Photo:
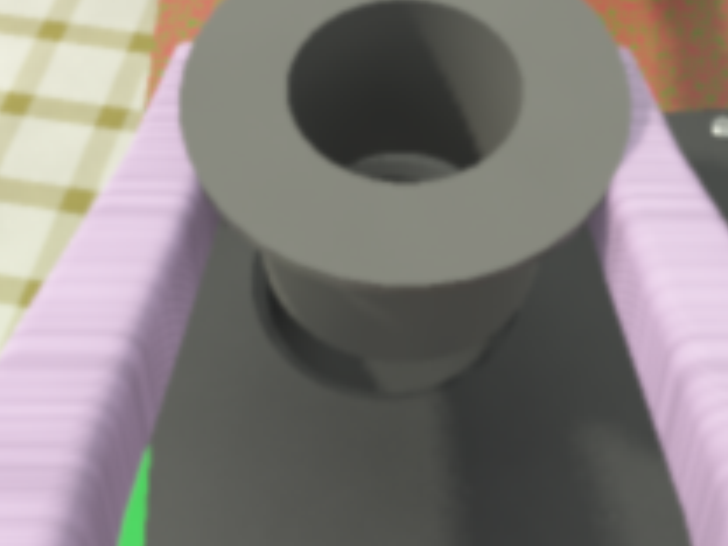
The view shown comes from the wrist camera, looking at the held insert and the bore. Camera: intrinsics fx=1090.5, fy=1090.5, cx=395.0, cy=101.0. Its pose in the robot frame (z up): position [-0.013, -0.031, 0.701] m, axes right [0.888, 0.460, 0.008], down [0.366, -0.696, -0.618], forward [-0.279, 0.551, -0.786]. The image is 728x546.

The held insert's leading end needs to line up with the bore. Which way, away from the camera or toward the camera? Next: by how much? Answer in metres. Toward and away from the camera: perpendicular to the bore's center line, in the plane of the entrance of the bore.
0.0059 m away
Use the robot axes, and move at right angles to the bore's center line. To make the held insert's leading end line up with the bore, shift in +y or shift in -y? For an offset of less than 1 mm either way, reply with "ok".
+y
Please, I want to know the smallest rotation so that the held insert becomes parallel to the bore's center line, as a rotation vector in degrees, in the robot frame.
[0, 0, 0]
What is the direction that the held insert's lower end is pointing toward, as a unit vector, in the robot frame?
[0.00, 0.00, -1.00]
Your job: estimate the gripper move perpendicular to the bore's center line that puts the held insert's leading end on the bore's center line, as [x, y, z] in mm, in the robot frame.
[-4.5, 4.4, 0.0]
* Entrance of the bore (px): [387, 271]
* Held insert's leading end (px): [401, 233]
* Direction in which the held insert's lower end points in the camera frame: [-0.01, 0.62, 0.79]
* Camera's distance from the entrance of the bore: 17.2 cm
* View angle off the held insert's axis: 31°
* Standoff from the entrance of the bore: 0.0210 m
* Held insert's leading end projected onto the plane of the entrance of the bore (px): [399, 305]
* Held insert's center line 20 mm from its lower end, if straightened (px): [403, 148]
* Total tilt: 0°
